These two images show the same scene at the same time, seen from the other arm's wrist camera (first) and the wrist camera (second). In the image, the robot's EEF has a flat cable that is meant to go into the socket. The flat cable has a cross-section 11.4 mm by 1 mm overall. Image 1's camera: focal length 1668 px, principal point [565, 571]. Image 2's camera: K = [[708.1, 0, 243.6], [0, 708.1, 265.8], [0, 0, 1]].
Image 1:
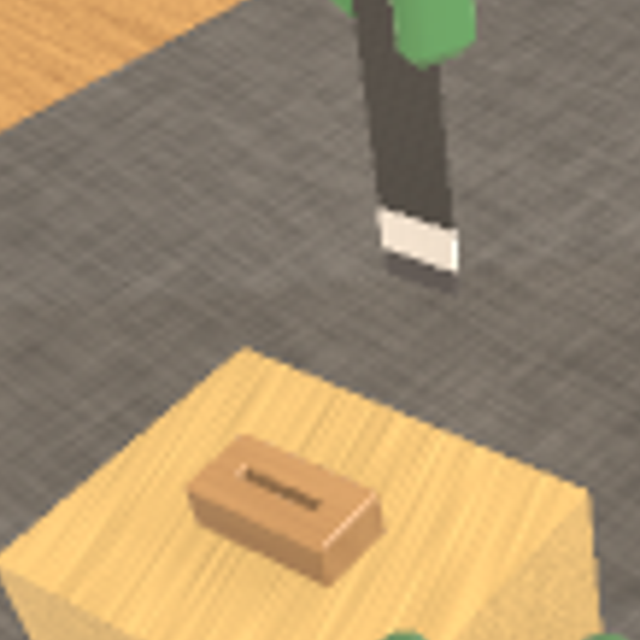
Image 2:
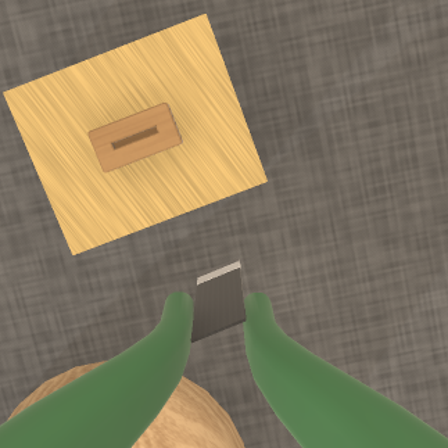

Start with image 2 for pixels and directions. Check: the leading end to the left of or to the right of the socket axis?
right

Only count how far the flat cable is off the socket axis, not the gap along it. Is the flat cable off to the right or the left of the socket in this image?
The right

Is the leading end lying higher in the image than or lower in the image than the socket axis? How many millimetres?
33.1 mm lower

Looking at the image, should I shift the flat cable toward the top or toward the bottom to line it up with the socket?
Shift it toward the top of the image.

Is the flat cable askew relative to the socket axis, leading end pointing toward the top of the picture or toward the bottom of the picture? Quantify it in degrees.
3° up

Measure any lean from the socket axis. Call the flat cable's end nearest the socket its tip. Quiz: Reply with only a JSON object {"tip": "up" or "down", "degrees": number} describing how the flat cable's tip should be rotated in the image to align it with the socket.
{"tip": "down", "degrees": 3}

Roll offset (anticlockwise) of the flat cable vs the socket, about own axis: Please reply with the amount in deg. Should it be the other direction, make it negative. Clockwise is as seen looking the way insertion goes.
2

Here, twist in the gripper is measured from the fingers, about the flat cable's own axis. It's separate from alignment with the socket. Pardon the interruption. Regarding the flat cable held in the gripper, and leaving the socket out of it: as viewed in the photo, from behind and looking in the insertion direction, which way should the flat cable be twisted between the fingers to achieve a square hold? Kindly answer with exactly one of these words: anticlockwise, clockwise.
clockwise

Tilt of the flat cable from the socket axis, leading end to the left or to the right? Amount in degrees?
0°

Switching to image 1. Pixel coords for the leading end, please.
[423, 283]

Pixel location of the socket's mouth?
[279, 487]

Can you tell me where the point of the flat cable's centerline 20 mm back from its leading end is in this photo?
[408, 148]

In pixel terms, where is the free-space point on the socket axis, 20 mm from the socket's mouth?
[242, 354]

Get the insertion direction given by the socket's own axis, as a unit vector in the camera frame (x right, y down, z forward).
[0.08, 0.68, 0.73]

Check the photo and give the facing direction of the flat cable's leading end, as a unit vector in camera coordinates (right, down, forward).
[0.03, 0.71, 0.71]

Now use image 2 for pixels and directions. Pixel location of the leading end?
[218, 267]

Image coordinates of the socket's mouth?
[134, 137]

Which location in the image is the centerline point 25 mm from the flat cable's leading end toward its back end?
[218, 293]

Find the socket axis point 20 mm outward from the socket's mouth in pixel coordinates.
[124, 138]

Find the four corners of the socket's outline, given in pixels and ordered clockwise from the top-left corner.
[111, 143], [155, 126], [158, 132], [113, 149]

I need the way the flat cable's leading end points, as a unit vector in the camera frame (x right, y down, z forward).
[-0.03, -0.24, 0.97]

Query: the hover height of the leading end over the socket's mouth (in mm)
0.9

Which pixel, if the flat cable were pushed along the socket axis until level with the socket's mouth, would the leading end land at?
[218, 266]

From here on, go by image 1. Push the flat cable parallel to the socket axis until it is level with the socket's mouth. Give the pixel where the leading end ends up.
[424, 289]

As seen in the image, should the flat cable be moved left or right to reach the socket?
Left

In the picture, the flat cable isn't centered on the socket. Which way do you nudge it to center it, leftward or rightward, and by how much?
Leftward, 22.6 mm

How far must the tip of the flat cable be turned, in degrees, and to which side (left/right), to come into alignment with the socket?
3 degrees, right

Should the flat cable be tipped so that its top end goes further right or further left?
left
